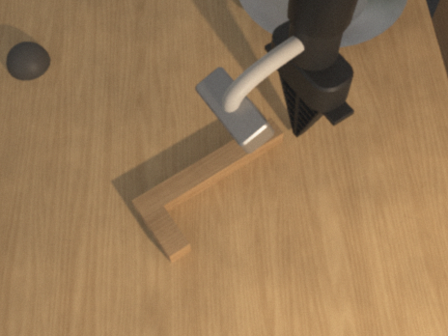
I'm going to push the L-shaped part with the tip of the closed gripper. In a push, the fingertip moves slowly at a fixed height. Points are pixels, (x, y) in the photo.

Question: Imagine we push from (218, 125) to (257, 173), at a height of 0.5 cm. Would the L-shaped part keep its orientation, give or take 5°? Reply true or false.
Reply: false
